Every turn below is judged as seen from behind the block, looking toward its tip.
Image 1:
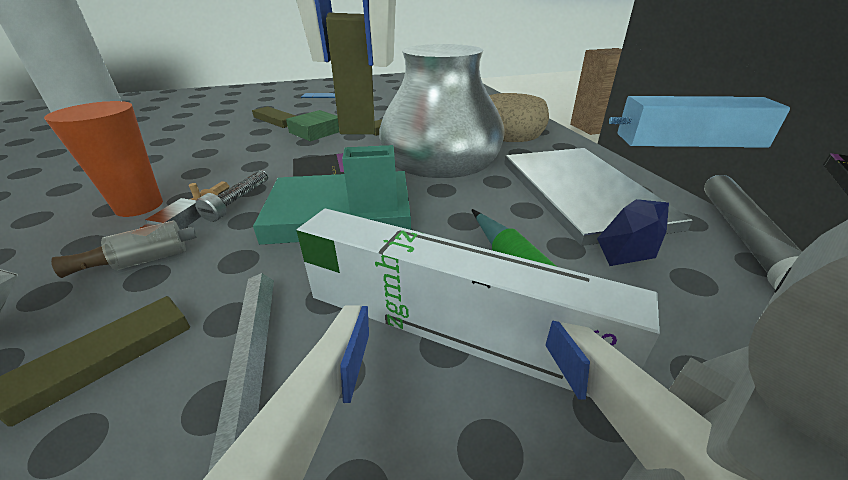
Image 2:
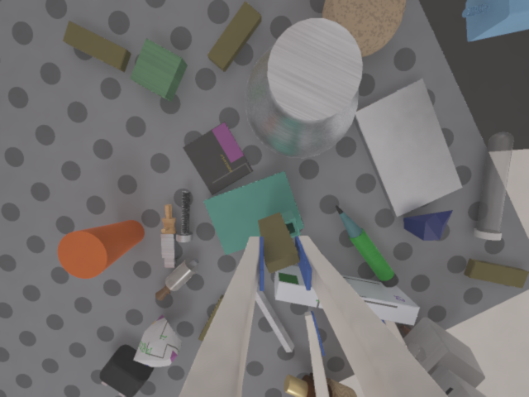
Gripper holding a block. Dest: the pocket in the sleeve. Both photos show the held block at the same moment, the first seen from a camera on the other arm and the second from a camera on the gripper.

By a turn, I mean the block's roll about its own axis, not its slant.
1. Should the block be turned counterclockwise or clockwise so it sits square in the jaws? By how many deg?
clockwise, 20.0°
